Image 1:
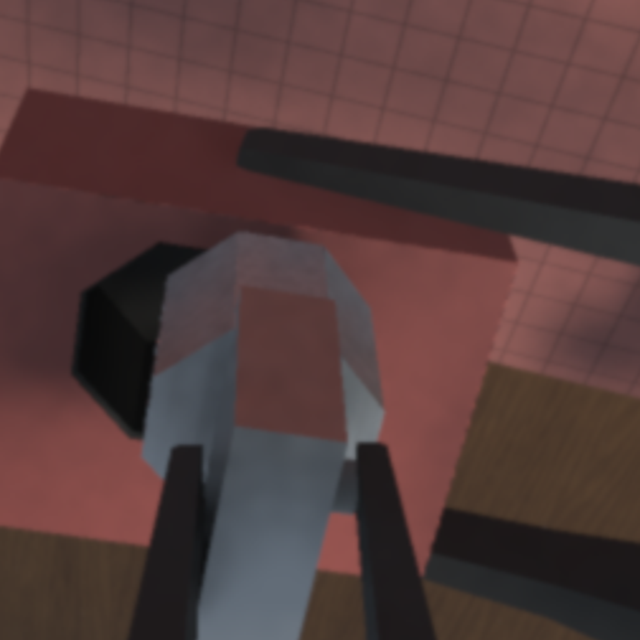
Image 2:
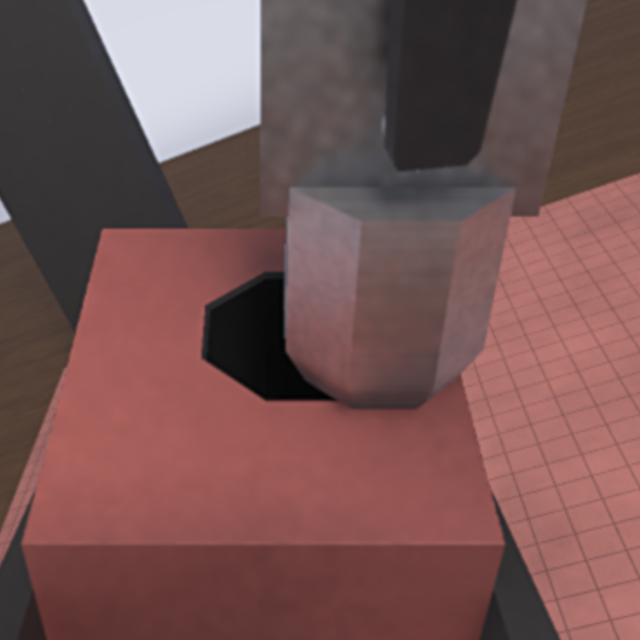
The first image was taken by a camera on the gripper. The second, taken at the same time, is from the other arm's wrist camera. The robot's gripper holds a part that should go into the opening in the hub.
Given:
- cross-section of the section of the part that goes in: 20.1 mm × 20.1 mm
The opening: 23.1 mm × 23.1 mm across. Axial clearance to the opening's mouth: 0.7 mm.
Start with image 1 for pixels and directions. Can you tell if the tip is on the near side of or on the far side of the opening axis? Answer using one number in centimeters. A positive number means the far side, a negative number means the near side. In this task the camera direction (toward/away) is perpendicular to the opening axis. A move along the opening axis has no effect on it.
-0.64
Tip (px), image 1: (262, 305)
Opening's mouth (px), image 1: (191, 351)
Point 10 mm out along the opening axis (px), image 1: (185, 403)
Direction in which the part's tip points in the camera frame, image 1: [-0.01, -0.51, 0.86]
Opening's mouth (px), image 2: (308, 330)
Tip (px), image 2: (377, 361)
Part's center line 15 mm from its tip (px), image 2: (389, 242)
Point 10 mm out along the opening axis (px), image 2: (311, 256)
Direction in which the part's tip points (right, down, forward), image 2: [0.00, 0.76, 0.65]
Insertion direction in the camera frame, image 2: [0.00, 0.76, 0.65]
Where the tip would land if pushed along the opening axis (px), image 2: (376, 366)
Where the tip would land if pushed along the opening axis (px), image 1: (262, 302)
